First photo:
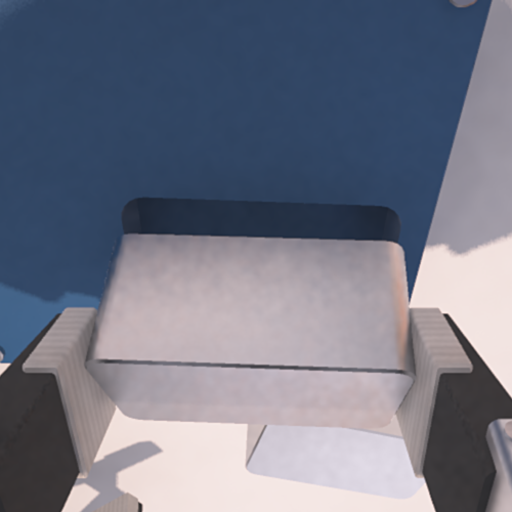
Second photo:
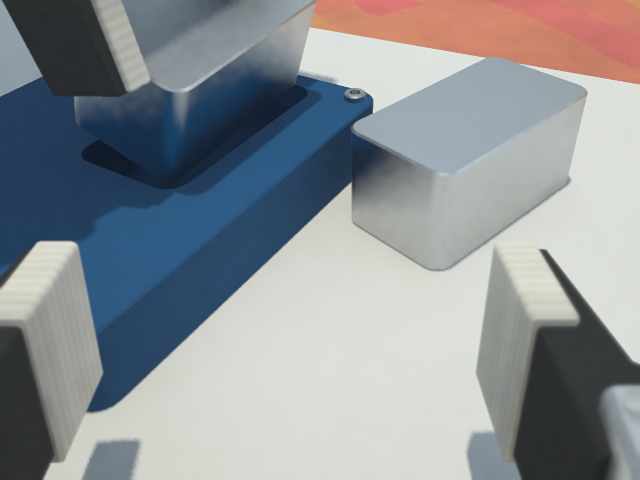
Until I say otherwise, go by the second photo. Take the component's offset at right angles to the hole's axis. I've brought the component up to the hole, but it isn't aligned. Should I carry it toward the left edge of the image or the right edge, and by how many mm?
The right edge, 0.9 mm
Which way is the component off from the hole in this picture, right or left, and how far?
Left, 0.9 mm
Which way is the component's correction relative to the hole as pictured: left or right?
Right
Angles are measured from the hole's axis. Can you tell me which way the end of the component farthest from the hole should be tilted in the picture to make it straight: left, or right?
Left
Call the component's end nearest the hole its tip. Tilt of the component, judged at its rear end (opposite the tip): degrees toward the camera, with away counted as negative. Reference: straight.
15.1°
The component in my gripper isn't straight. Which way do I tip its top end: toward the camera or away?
Away from the camera.
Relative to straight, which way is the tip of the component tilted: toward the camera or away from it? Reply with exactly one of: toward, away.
away
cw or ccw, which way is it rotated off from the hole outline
ccw
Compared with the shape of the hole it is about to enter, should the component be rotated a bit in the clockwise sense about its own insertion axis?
Yes
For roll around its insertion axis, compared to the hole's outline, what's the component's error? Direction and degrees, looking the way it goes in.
Counterclockwise 2.3°
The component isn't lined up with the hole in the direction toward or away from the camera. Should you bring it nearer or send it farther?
Nearer
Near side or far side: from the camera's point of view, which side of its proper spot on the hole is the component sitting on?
Far side
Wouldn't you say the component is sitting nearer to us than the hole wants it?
No
